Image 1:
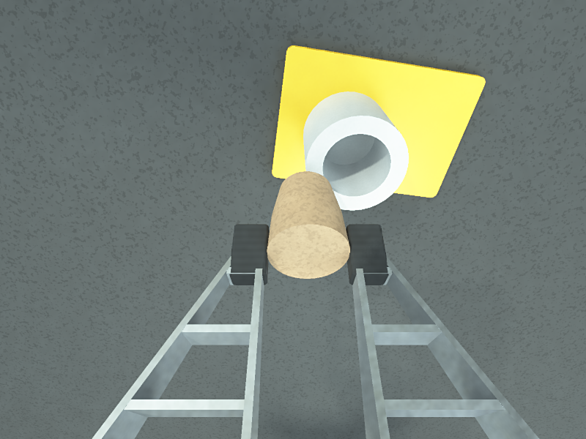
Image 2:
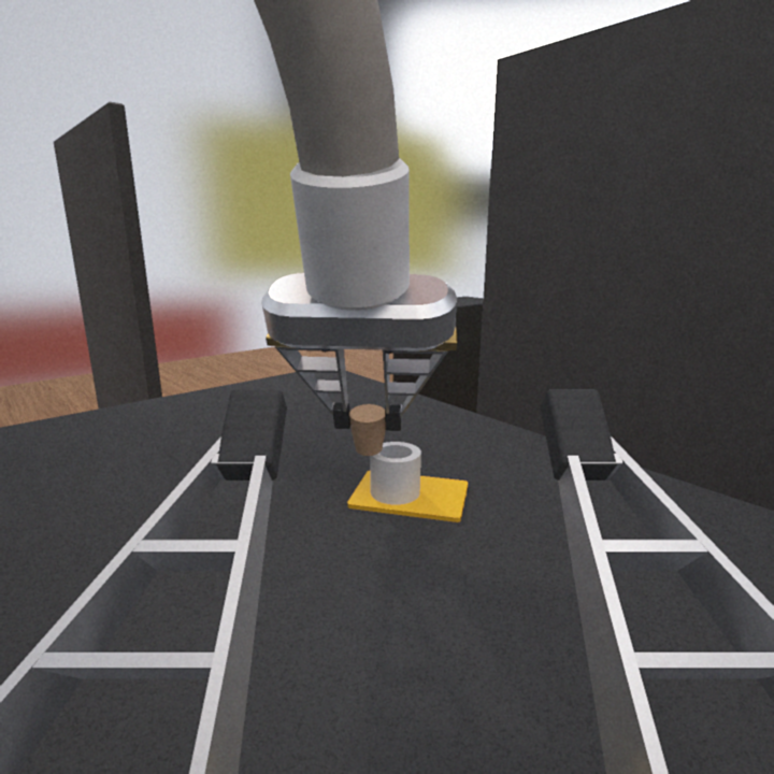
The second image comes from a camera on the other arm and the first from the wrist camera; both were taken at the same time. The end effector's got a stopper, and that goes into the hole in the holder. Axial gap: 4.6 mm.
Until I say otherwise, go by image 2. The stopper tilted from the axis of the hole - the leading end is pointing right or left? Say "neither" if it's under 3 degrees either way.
neither
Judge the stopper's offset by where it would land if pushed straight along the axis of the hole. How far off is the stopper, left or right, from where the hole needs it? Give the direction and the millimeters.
17 mm left
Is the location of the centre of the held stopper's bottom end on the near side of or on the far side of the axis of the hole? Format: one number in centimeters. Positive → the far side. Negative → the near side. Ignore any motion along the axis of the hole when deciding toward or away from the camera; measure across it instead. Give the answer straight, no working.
-0.5
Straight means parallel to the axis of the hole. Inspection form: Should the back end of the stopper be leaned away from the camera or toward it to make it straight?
The back end should be leaned 10° away from the camera.
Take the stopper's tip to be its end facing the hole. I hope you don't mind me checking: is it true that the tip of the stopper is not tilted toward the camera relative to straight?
Yes
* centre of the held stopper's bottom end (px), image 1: (305, 192)
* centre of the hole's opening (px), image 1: (356, 167)
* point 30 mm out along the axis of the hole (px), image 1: (374, 216)
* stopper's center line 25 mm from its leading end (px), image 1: (308, 249)
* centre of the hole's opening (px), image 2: (395, 451)
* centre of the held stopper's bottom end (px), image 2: (369, 448)
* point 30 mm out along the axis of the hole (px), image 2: (395, 408)
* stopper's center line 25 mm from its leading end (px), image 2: (367, 415)
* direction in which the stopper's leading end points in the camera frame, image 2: [0.01, 0.89, 0.45]
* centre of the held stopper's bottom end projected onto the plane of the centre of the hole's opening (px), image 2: (369, 454)
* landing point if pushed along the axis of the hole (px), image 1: (305, 186)
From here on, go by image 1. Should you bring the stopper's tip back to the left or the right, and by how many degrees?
The left, 2°
